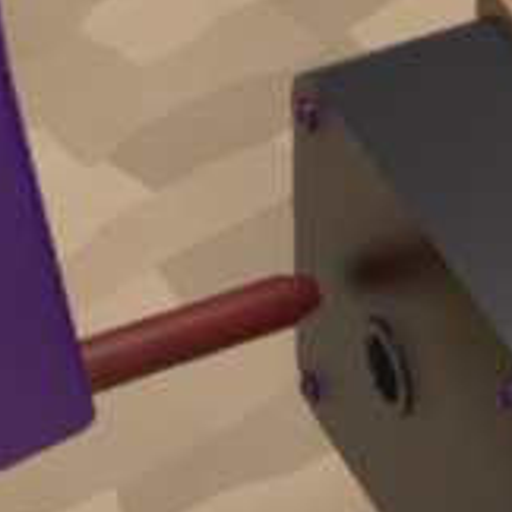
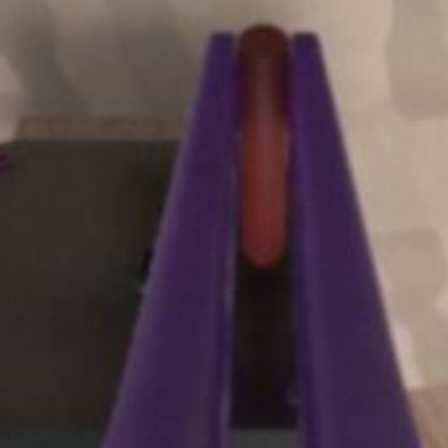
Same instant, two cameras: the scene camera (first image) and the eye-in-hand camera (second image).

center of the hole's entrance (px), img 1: (381, 368)
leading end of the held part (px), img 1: (314, 290)
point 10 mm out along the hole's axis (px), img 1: (303, 395)
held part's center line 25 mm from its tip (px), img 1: (119, 356)
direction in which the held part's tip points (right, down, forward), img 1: [0.87, -0.26, 0.43]
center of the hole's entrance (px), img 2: (166, 262)
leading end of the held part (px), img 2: (263, 256)
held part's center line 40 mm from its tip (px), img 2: (263, 76)
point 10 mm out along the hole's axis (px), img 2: (161, 223)
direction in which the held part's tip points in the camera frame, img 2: [0.00, 0.74, 0.68]
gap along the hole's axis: 1.2 mm
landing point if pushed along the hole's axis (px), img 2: (263, 261)
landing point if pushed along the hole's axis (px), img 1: (324, 287)
